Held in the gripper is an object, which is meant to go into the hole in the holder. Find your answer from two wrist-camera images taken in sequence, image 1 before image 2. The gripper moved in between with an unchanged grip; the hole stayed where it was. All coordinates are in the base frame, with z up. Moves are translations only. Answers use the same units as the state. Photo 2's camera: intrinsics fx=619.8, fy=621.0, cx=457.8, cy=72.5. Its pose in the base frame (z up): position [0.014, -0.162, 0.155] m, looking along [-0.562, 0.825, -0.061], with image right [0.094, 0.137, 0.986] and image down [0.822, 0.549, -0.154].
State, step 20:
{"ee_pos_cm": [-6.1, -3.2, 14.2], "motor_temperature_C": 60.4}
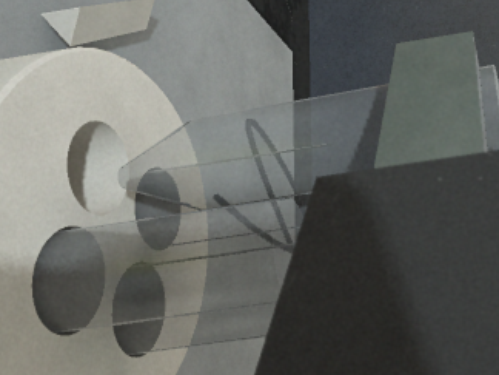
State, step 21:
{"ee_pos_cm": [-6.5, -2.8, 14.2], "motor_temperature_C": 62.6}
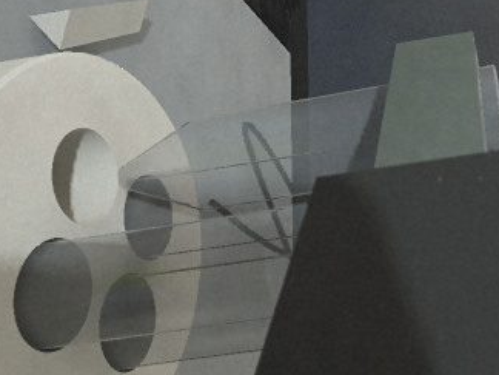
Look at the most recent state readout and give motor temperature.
62.6 C
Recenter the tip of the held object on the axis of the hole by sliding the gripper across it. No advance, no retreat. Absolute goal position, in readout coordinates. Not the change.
[-6.6, -3.0, 14.2]
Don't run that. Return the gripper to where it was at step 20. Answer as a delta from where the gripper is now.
[0.4, -0.4, 0.0]
